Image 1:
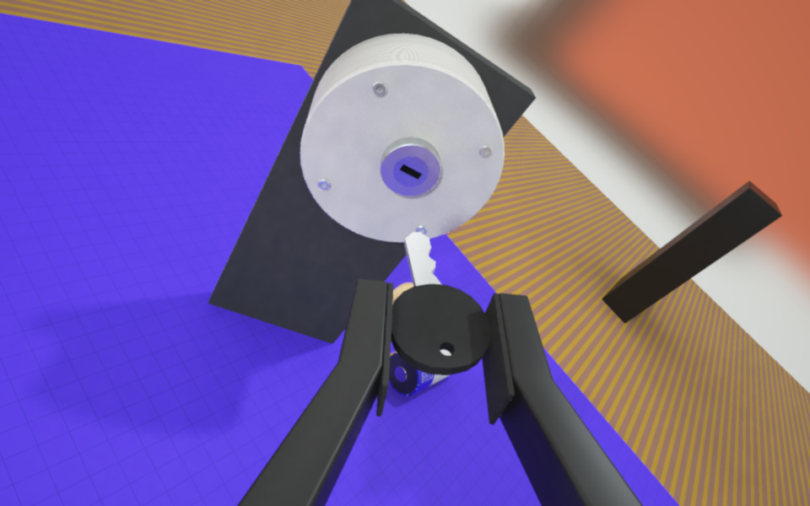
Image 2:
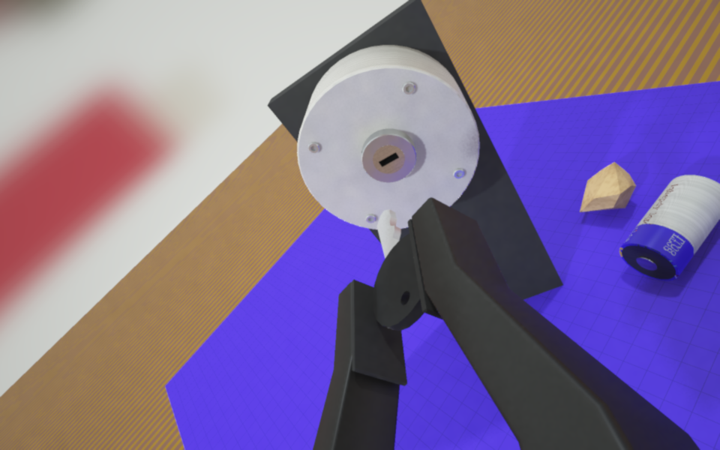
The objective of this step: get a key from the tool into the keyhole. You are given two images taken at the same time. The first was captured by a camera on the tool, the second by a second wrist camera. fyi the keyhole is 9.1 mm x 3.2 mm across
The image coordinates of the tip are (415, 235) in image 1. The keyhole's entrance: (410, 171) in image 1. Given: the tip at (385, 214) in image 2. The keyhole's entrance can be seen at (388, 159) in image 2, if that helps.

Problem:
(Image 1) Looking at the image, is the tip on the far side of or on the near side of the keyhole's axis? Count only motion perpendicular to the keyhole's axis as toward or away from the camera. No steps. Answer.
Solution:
Near side
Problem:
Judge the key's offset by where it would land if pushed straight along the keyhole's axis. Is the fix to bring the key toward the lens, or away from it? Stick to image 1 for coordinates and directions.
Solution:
Away from the lens, 3 mm.
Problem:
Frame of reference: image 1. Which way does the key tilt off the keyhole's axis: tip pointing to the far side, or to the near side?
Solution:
Near side
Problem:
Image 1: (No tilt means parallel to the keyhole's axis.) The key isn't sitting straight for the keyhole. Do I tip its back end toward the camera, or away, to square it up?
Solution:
Toward
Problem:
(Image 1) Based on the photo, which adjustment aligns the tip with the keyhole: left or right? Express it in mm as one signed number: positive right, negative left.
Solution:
0
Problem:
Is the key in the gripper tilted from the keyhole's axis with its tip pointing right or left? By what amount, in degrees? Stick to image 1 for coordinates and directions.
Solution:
Left, 7°
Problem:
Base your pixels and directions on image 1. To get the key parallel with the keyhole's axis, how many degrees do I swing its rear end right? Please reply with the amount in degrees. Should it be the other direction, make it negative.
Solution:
-7
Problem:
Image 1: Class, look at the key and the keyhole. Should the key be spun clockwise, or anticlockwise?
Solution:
clockwise
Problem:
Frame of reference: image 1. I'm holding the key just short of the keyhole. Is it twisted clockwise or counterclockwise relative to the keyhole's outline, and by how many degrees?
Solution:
Counterclockwise, 24 degrees.
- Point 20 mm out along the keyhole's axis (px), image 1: (412, 200)
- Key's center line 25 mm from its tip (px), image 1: (430, 294)
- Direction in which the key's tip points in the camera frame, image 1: [-0.16, -0.72, 0.68]
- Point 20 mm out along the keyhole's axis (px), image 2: (390, 183)
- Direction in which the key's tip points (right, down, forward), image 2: [-0.10, -0.54, 0.84]
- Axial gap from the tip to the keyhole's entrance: 44 mm
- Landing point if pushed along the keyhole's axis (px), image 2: (382, 156)
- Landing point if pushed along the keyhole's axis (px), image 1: (411, 165)
